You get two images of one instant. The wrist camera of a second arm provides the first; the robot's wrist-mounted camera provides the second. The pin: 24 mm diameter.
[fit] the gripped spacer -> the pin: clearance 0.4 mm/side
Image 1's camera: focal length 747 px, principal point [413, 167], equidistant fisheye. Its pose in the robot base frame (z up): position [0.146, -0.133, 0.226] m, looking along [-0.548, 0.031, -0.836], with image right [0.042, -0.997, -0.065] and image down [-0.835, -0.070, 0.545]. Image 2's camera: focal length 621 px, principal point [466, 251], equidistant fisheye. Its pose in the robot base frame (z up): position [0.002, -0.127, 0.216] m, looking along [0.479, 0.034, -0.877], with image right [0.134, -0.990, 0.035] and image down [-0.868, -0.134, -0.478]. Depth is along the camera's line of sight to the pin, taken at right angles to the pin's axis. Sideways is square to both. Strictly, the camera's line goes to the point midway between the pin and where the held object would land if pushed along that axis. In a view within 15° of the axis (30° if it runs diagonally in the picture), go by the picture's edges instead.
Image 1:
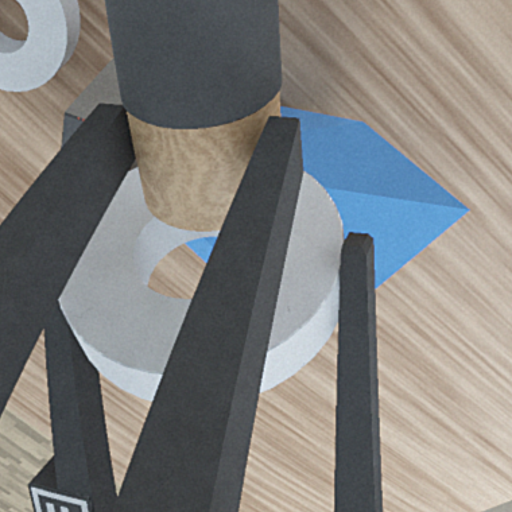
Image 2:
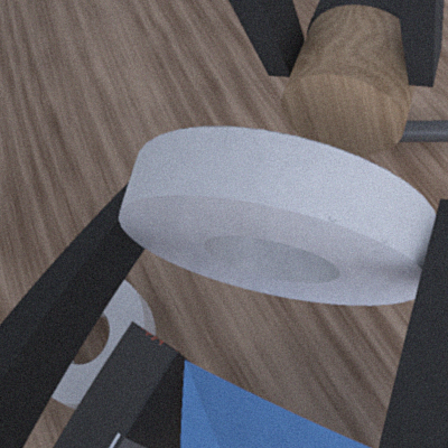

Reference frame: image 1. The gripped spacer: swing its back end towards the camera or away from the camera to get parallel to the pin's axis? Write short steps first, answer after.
Leading end at [195, 246]
10 mm back along its center line: [205, 279]
If it were straight, that would be at [203, 284]
The difference has a component of 4.3 px away from the camera
At about 3.45 px/mm, that's 4.3 / 3.45 = 1.2 mm
Its back end leans asin(1.2 / 10) = 7° that way, so its leading end points towards the camera
=> Towards
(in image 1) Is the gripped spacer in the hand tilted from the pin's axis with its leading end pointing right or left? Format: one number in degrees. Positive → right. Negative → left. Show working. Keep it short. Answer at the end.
Leading end at [195, 246]
10 mm back along its center line: [205, 279]
If it were straight, that would be at [203, 284]
The difference has a component of 3.5 px right
At about 5.02 px/mm, that's 3.5 / 5.02 = 0.7 mm
Its back end leans asin(0.7 / 10) = 4° that way, so its leading end points left
=> -4
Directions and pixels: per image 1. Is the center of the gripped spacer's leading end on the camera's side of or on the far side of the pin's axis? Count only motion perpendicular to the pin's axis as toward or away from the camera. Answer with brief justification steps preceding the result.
Image 1: leading end at [195, 246], pin at [214, 185]
Image 2: leading end at [284, 203], pin at [341, 117]
Let g be the gap along the axis, d the offset away from image 1's camera, and s the offset to the right in image 1
s ≈ -5.0 mm
In image 1 it looks 10.7 mm out along the axis: 0.81 g - 0.58 d - 0.01 s = 10.7
In image 2 it looks 17.7 mm out along the axis: 0.81 g + 0.59 d + 0.04 s = 17.7
Solving: g = 17.6 mm, d = 6.2 mm
=> Far side
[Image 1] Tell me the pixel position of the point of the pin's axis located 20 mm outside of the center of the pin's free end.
[227, 273]
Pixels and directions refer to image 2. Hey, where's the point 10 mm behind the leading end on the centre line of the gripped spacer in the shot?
[272, 255]
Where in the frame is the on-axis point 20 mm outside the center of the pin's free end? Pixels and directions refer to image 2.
[314, 208]
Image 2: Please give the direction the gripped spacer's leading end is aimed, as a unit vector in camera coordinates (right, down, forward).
[0.12, -0.94, 0.32]
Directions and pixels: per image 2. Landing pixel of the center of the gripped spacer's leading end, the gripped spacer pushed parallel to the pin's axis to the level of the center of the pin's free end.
[310, 127]
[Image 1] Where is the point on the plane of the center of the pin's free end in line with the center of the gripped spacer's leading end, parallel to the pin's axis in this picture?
[182, 169]
